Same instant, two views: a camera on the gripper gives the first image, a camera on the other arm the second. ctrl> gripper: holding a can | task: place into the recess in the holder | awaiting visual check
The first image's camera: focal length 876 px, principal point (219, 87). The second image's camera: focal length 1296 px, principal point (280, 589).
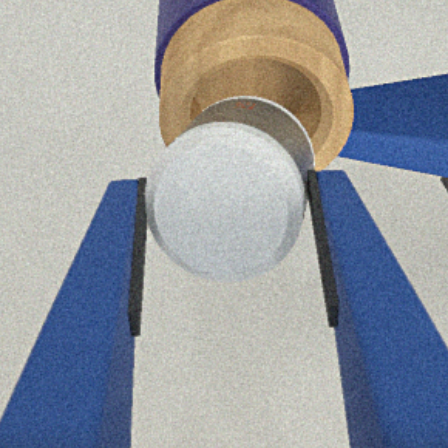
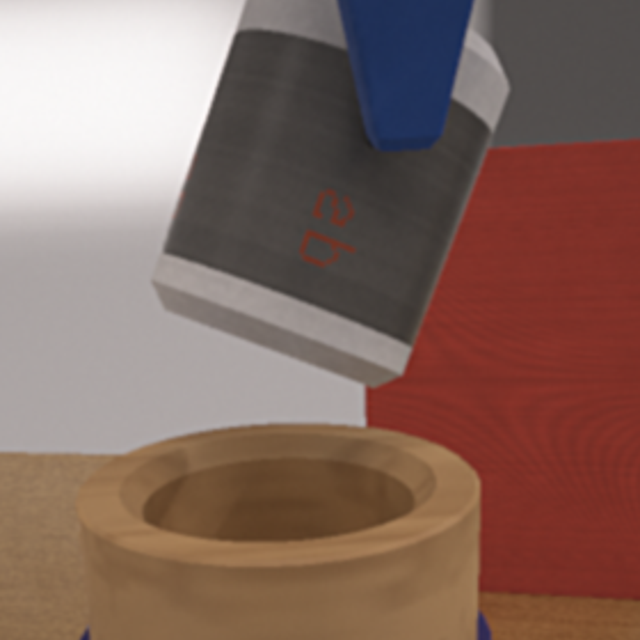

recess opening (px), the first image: (256, 120)
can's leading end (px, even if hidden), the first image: (248, 159)
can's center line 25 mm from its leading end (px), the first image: (225, 200)
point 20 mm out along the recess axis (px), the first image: (263, 188)
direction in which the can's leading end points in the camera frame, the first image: [0.17, -0.17, 0.97]
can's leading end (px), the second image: (269, 349)
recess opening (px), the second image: (277, 482)
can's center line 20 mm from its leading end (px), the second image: (347, 132)
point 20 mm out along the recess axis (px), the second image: (268, 264)
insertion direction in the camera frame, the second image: [0.04, 0.91, 0.41]
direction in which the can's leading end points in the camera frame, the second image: [-0.34, 0.92, 0.17]
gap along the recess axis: 12 mm
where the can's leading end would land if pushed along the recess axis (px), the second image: (275, 474)
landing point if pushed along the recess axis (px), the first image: (245, 120)
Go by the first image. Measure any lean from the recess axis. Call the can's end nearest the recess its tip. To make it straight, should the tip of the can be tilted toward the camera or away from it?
The tip should be tilted 25° toward the camera.
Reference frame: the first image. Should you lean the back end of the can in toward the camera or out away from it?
away
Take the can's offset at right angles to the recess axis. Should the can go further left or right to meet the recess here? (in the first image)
right
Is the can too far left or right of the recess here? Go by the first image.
left
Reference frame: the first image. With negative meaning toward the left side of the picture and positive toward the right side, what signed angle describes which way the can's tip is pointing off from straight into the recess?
+9°
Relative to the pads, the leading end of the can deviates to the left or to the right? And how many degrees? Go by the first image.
right, 10 degrees
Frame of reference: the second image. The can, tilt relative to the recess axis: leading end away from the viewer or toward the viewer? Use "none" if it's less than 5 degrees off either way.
toward
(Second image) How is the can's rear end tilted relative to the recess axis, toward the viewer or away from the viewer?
away
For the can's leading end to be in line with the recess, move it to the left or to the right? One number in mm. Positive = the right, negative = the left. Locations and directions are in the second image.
0
